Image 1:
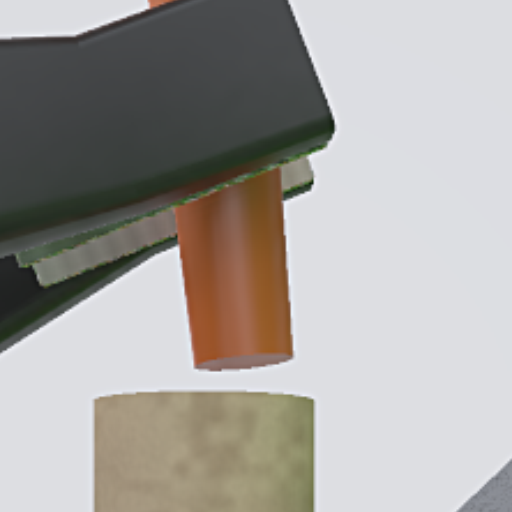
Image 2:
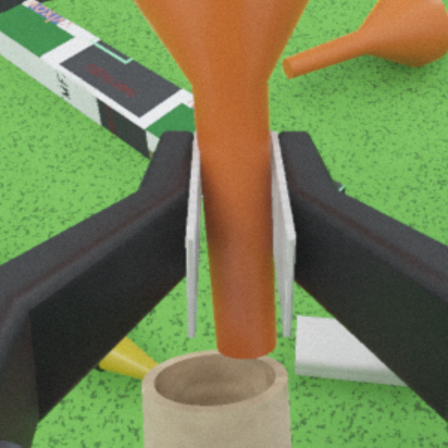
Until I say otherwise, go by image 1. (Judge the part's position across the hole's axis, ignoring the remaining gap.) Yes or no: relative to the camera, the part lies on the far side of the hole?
No
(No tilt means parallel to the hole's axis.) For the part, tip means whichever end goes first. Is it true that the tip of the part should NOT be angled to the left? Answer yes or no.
no
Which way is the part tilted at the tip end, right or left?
Right
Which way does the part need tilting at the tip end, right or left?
Left
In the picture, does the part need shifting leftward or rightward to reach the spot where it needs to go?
It needs shifting leftward.
